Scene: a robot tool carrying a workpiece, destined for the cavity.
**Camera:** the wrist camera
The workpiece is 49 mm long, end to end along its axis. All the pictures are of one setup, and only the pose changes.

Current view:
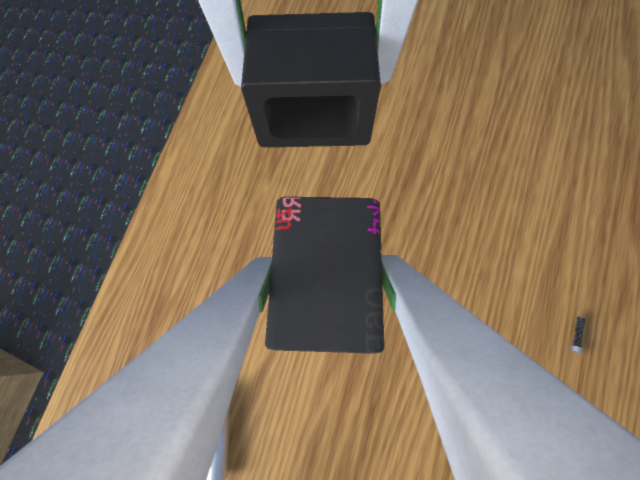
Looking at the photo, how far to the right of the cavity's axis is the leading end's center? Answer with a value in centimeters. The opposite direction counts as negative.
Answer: 0.56
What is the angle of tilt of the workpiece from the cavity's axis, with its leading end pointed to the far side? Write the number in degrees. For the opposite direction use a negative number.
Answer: -1
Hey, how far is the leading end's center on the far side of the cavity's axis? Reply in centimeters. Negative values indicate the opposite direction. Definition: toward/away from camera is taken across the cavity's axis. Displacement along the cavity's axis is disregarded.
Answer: 0.01
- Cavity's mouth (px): (312,118)
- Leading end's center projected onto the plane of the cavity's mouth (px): (326,118)

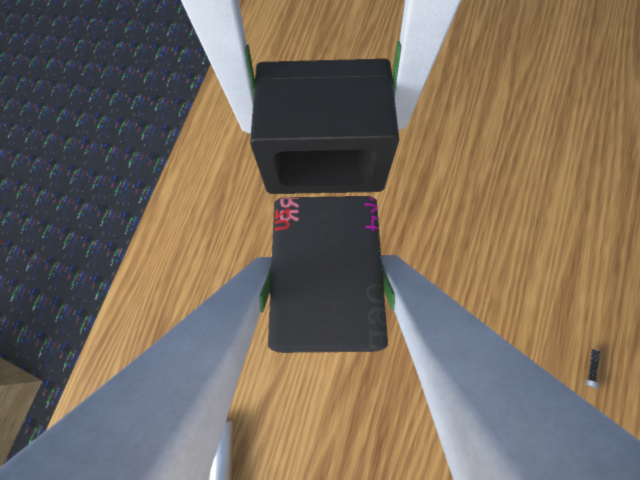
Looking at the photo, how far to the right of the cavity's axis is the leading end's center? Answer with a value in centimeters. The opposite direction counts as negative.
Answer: 0.00
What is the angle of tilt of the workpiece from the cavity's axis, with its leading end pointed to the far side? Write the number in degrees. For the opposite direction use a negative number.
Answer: 0
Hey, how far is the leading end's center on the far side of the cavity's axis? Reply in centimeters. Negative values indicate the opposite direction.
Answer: 0.00
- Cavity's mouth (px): (324,169)
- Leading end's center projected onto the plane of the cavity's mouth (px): (324,169)

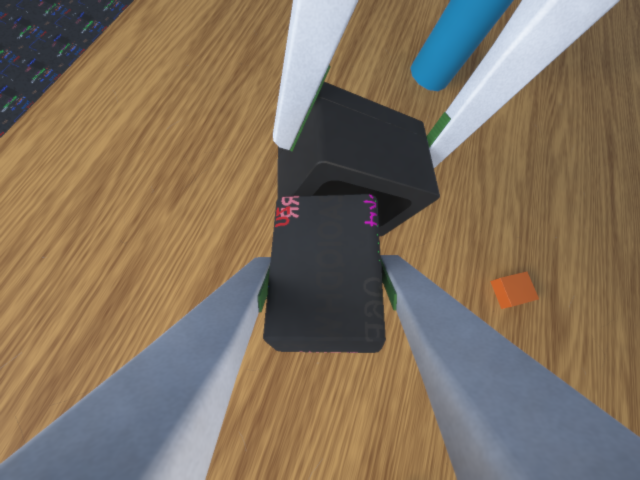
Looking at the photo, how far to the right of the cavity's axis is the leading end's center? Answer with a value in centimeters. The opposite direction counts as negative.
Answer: -1.10
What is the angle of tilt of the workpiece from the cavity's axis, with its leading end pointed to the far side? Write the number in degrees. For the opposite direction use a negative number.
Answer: 2
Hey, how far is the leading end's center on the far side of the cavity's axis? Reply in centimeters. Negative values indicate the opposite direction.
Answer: -0.17
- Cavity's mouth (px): (356,206)
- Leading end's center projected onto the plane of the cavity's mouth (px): (327,207)

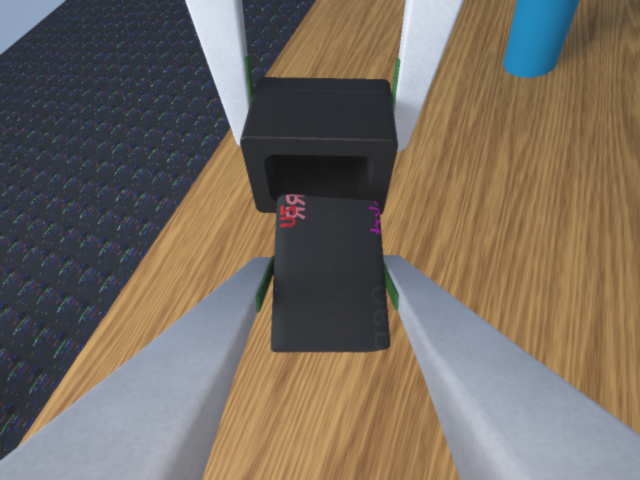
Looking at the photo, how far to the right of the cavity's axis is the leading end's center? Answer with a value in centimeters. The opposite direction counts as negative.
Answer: 0.30
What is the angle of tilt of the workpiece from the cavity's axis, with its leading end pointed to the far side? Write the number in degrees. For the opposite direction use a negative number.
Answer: -14
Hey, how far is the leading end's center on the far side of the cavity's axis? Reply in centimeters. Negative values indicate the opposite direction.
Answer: 0.77
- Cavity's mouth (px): (318,181)
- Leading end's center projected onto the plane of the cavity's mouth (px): (326,196)

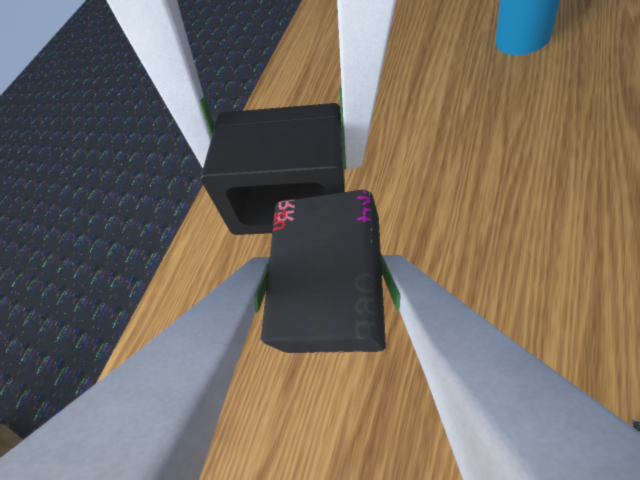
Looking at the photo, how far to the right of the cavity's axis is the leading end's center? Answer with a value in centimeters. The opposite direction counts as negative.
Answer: 1.87
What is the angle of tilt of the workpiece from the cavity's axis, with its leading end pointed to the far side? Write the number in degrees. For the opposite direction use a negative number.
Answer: -6
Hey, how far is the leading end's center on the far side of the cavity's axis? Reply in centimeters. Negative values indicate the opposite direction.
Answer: -0.51
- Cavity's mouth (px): (279,205)
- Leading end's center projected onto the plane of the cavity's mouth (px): (328,200)

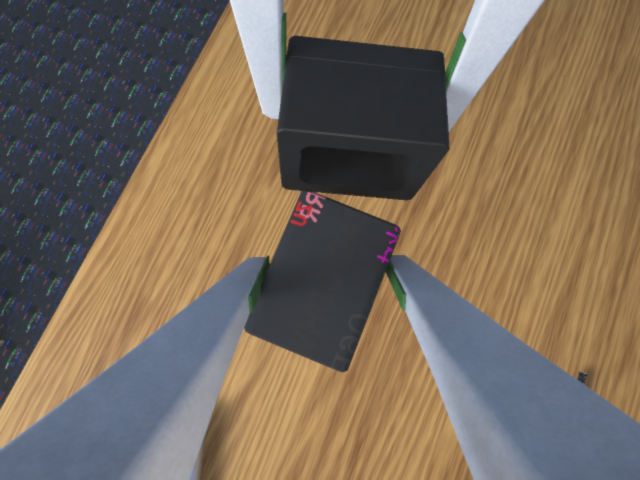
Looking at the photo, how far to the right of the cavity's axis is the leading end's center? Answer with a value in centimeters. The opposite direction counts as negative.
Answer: -0.12
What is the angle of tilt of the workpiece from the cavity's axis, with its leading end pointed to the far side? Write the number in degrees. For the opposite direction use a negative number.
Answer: -10
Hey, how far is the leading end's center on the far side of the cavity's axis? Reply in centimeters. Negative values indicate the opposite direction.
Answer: 0.94
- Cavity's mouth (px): (354,171)
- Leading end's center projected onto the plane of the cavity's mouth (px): (350,184)

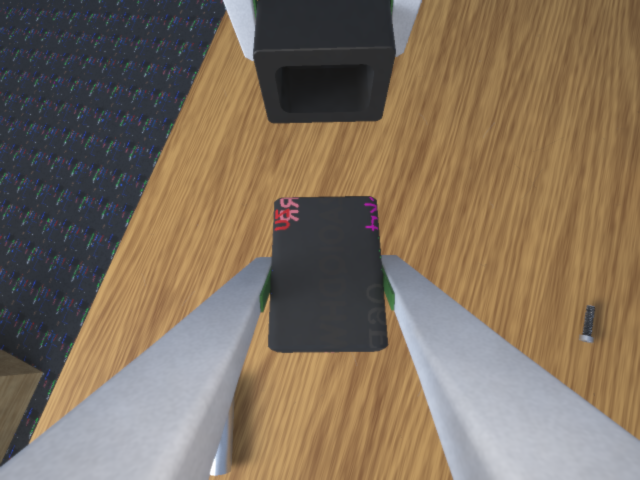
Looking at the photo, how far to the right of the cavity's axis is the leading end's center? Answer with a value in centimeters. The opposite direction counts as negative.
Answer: -0.04
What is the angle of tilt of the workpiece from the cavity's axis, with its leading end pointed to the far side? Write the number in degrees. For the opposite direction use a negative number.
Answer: 0
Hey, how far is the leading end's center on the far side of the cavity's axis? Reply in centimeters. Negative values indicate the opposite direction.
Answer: 0.72
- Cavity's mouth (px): (324,90)
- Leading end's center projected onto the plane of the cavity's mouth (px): (323,104)

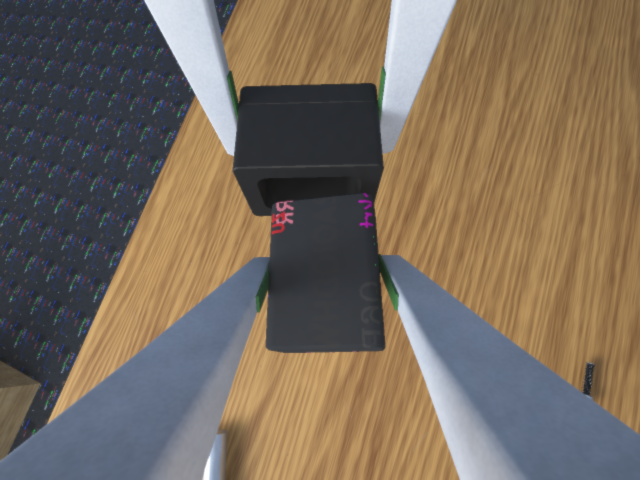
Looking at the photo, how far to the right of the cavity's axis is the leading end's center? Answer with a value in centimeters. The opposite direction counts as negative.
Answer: 0.57
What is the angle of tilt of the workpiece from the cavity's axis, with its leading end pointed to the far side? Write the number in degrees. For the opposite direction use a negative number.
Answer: 0
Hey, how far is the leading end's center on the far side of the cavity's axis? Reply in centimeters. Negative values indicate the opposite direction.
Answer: -0.21
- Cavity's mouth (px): (310,194)
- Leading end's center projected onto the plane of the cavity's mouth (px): (325,191)
